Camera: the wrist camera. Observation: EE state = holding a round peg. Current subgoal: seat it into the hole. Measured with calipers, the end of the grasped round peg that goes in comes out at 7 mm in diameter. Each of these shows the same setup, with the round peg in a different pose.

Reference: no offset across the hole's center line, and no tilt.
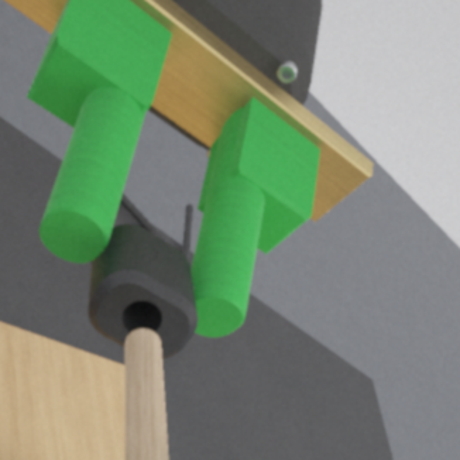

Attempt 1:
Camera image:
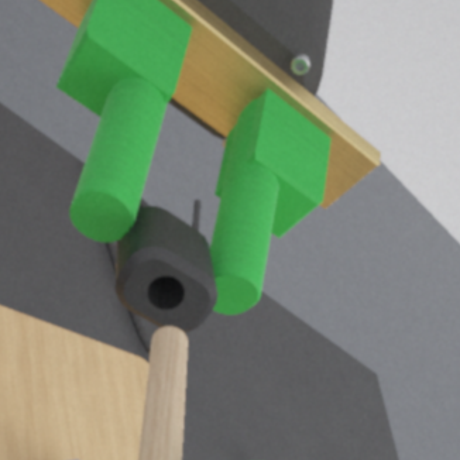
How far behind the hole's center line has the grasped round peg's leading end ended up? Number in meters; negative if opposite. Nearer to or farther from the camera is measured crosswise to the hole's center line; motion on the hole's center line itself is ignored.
-0.0016
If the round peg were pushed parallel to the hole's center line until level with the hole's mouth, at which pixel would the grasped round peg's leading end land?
(165, 286)

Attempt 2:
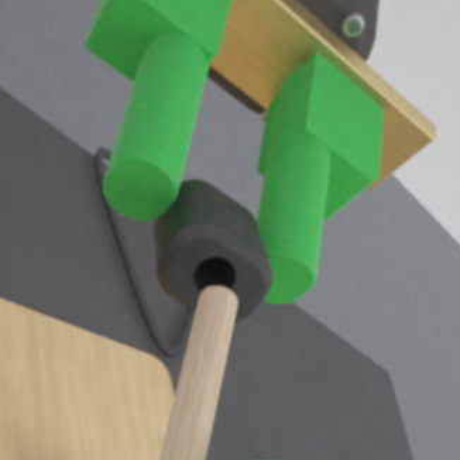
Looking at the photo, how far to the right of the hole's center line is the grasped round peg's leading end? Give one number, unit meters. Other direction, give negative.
-0.0001
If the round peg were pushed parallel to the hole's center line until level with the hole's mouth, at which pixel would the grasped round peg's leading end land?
(214, 277)

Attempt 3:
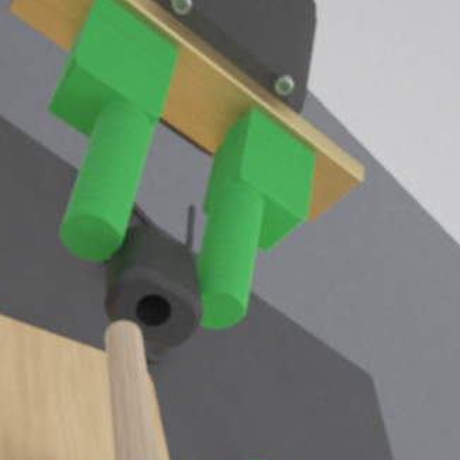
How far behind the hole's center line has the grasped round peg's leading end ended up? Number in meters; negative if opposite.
-0.0088
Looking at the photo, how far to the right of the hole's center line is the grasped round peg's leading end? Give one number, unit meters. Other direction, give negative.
-0.0064
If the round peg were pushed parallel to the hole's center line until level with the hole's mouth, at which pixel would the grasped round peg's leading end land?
(123, 275)
